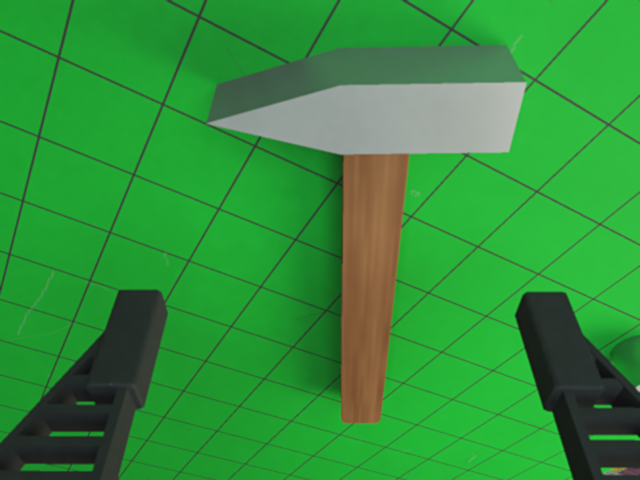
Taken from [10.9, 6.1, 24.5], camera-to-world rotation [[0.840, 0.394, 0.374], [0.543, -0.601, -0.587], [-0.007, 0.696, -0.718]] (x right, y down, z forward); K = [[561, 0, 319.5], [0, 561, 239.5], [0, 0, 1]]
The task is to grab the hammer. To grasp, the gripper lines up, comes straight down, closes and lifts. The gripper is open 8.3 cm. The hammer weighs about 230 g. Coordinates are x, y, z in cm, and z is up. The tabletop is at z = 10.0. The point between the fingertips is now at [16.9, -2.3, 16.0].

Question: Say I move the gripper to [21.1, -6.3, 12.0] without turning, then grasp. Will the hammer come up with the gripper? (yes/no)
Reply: no

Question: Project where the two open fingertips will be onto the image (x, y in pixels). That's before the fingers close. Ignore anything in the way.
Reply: [257, 318] and [490, 319]

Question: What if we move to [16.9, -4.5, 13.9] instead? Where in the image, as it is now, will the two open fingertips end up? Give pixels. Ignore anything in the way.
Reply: [150, 286] and [440, 288]

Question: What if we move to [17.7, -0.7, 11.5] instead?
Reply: [246, 160] and [539, 161]
